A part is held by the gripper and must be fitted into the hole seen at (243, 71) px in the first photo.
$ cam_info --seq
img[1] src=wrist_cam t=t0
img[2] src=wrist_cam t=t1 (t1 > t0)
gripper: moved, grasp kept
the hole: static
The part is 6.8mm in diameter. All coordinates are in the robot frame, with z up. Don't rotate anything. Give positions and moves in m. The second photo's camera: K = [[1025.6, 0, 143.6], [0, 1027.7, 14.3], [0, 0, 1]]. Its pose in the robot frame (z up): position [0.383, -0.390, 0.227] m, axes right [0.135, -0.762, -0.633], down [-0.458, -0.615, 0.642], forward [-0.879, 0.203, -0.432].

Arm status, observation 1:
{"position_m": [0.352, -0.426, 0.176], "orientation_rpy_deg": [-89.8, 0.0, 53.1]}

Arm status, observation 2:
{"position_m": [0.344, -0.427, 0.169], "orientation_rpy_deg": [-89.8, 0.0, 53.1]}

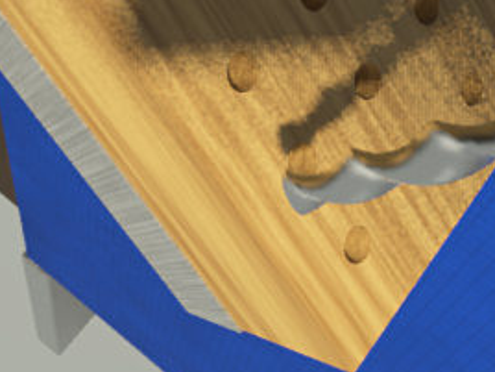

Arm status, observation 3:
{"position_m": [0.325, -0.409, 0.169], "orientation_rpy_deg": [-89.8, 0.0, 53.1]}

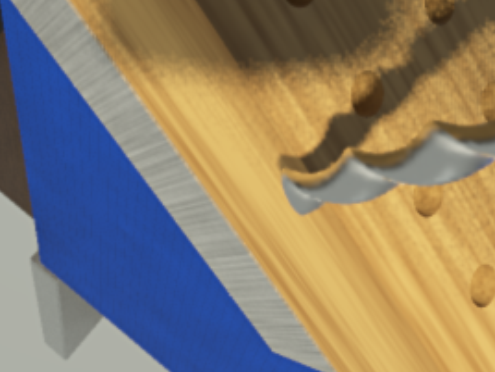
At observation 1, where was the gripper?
[0.352, -0.426, 0.176]
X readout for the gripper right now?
0.325
